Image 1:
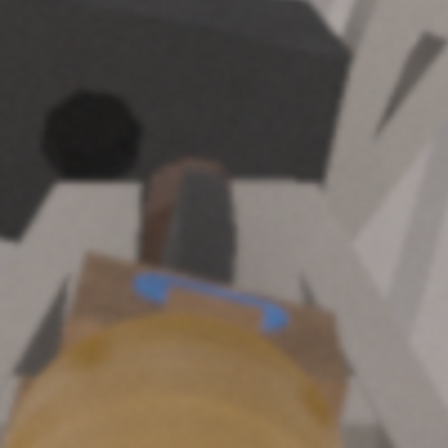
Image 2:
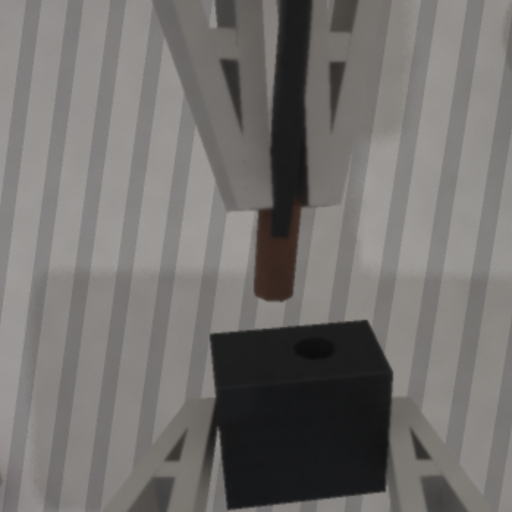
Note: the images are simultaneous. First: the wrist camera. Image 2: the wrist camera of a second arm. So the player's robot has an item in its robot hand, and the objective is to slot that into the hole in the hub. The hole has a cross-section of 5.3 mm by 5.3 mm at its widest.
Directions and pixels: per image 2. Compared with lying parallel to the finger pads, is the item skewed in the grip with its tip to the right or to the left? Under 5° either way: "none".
none
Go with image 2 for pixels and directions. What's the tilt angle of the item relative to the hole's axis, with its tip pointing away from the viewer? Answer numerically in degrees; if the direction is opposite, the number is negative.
2
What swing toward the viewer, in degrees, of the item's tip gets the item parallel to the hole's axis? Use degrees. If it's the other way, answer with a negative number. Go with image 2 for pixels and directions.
2
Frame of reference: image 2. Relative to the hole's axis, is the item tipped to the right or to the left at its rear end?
Right
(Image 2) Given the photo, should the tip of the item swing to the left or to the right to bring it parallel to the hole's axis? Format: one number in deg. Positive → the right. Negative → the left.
6
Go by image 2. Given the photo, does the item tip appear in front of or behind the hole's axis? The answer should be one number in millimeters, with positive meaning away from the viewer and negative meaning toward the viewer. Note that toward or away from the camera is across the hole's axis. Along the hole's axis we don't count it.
-0.1
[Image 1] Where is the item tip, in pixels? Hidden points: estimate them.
(191,202)
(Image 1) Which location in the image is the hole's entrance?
(91,139)
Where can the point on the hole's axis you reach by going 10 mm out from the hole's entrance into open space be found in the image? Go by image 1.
(99,184)
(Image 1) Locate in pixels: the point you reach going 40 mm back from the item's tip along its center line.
(175,433)
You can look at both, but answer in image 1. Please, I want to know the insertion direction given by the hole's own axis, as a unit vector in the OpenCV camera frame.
[-0.06, -0.28, 0.96]
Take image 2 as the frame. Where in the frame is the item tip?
(273,292)
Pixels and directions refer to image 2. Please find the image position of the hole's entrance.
(315,348)
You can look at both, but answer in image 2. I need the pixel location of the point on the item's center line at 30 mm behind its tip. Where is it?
(295,12)
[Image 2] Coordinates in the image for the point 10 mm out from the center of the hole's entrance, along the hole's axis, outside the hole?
(314,274)
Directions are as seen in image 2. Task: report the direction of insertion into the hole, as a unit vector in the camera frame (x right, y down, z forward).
[0.02, 0.83, 0.56]
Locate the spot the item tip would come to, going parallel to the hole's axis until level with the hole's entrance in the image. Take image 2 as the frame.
(275,349)
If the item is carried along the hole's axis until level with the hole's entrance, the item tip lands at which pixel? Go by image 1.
(179,166)
